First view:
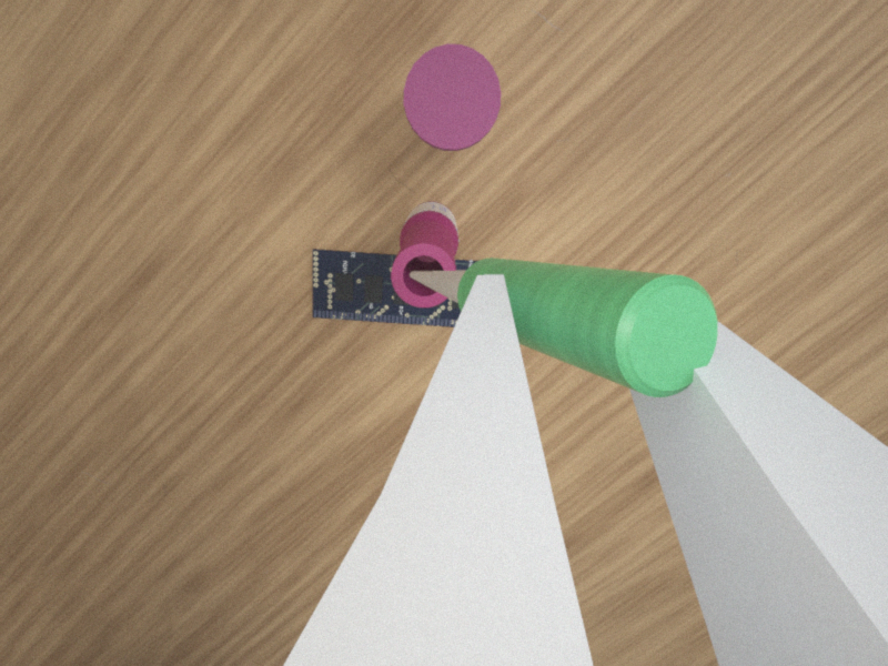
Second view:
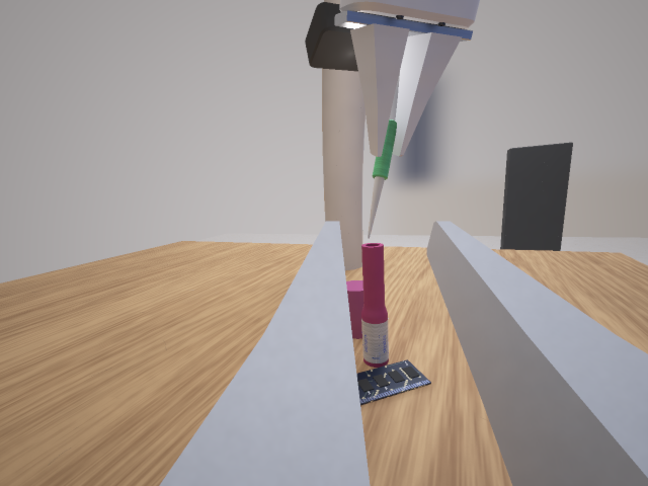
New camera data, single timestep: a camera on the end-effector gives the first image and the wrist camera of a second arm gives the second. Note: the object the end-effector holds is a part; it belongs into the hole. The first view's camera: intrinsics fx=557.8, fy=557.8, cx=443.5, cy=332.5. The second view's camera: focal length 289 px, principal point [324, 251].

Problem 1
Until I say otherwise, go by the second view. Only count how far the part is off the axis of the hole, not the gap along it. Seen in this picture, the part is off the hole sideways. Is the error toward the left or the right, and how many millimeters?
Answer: Toward the left, 3.2 mm
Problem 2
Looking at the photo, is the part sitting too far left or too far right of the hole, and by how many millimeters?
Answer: Too far left, 3.2 mm
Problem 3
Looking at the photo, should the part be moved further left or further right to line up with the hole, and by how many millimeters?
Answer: Further right, 3.2 mm
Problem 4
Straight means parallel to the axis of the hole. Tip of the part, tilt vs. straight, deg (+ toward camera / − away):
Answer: 16°
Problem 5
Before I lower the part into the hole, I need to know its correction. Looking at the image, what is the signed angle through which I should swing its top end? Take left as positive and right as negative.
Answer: 12°
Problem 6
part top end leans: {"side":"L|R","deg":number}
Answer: {"side":"R","deg":12}
